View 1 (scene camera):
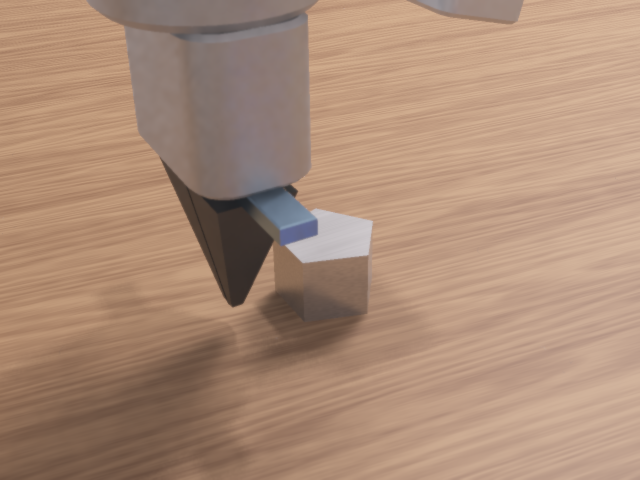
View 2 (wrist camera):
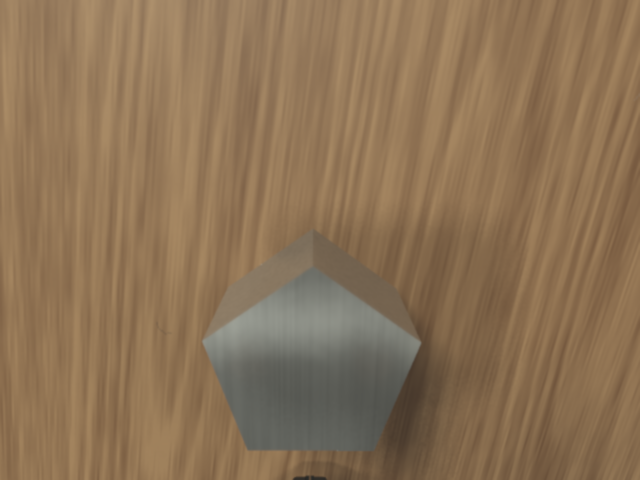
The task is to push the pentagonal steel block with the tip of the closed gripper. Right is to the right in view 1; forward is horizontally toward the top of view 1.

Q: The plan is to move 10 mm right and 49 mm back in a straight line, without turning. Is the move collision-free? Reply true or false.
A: true
